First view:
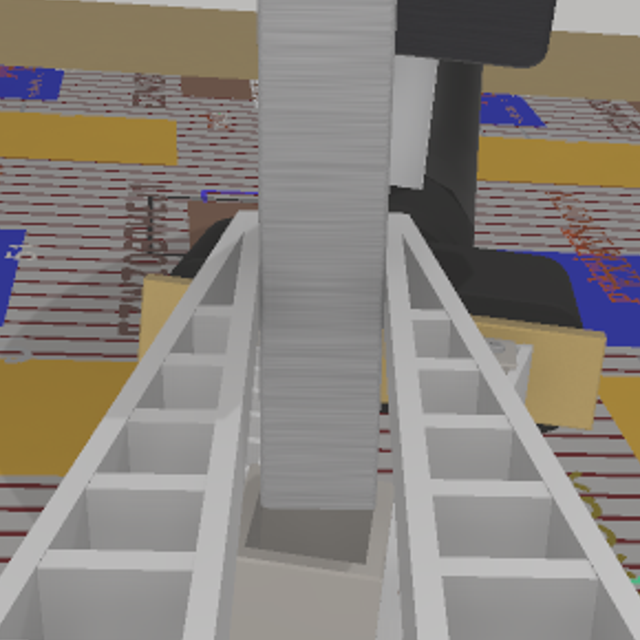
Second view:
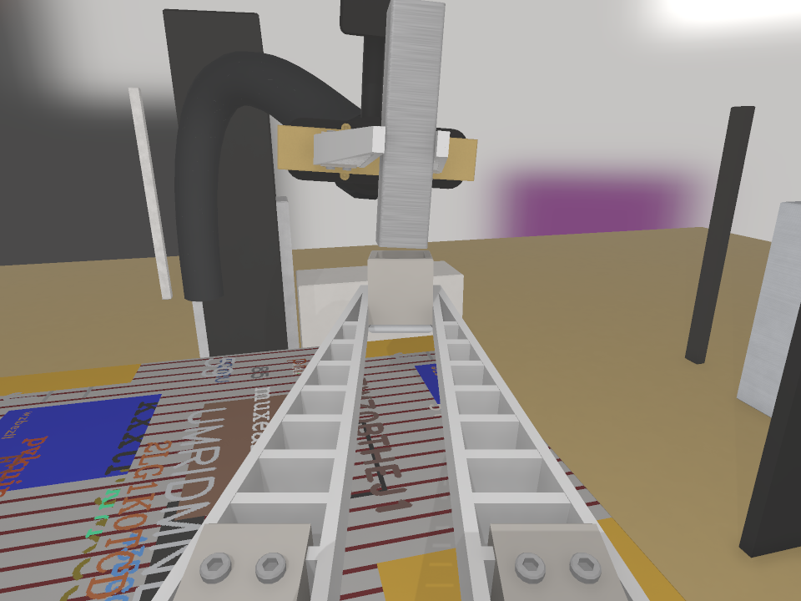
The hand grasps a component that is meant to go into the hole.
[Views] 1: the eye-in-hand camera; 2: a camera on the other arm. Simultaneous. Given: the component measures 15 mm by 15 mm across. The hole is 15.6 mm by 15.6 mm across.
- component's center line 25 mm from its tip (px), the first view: [321, 310]
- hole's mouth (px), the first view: [312, 517]
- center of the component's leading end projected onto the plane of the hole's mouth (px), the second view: [400, 256]
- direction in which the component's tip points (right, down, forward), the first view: [-0.01, 0.90, 0.44]
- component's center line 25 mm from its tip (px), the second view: [405, 162]
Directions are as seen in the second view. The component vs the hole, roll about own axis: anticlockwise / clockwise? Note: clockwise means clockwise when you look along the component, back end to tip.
anticlockwise
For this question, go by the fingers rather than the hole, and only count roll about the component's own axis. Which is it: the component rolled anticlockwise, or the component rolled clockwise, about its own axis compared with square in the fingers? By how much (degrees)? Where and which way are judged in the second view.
0°
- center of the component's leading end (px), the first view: [318, 474]
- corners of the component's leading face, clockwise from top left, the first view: [265, 441], [373, 443], [376, 510], [260, 508]
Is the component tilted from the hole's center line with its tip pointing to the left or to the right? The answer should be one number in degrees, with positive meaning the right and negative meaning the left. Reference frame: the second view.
-3
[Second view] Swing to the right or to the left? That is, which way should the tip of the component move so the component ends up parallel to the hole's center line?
right
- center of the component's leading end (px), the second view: [400, 244]
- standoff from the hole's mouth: 3.8 mm
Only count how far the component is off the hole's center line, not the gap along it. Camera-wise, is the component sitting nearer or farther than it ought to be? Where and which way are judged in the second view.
nearer
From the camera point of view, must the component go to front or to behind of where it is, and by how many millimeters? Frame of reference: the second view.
To behind, 4.3 mm
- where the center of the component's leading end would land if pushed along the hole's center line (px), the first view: [316, 497]
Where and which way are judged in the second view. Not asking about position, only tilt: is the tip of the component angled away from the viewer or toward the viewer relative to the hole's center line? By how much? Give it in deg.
1° away
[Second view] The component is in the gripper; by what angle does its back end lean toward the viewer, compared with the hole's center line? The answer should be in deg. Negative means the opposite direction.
+1
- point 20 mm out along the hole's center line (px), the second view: [400, 191]
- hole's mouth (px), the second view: [400, 254]
